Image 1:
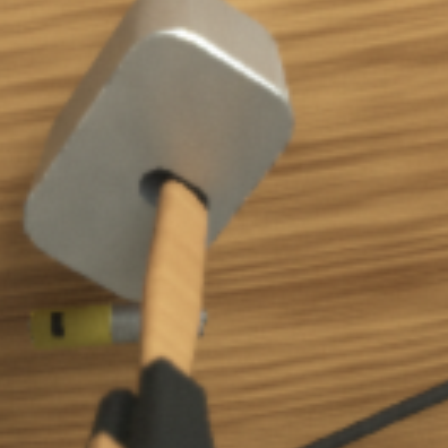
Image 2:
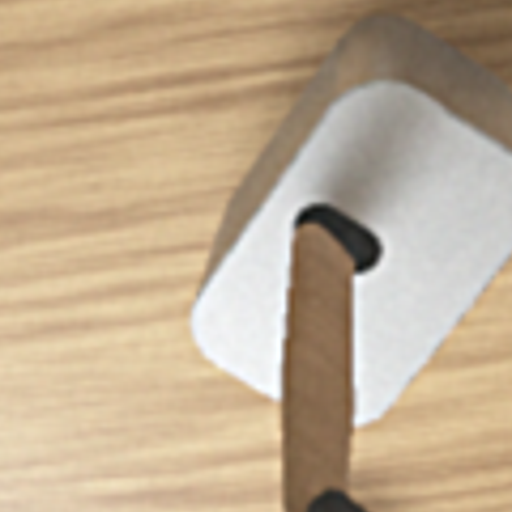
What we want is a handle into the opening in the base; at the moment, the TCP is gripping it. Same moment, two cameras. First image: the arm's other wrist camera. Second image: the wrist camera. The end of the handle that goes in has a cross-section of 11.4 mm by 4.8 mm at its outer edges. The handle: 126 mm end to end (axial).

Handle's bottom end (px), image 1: [184, 196]
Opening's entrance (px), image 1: [173, 196]
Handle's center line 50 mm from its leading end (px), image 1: [169, 325]
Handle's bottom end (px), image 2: [323, 241]
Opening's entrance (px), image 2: [337, 239]
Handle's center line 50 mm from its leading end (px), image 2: [316, 423]
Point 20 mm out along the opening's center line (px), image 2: [331, 296]
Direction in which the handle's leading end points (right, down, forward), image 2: [0.02, -0.33, 0.94]
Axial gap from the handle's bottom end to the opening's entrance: 0.4 mm
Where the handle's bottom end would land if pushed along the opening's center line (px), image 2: [323, 240]
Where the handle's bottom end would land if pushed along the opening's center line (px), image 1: [184, 195]
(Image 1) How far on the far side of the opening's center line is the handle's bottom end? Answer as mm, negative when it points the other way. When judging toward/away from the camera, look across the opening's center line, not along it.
-0.2
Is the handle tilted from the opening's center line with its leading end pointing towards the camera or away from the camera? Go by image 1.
Away
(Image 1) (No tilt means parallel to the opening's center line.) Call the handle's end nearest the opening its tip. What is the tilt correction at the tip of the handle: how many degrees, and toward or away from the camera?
2° toward the camera
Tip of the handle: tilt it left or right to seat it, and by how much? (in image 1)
Left by 2°
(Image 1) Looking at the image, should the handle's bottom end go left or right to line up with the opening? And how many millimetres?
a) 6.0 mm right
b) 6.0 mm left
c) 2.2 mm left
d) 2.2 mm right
c
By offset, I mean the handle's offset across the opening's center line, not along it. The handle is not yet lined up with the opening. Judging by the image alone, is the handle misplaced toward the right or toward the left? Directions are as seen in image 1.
Toward the right
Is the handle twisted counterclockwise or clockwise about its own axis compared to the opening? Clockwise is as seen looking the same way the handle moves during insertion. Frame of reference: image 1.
Clockwise
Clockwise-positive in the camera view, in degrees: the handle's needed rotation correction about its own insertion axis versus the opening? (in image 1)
-13°
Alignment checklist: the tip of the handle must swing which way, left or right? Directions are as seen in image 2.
right
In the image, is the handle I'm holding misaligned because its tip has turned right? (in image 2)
No
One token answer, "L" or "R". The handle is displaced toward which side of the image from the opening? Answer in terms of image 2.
L
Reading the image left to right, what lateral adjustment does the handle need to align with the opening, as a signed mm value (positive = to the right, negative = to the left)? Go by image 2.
+2.2 mm
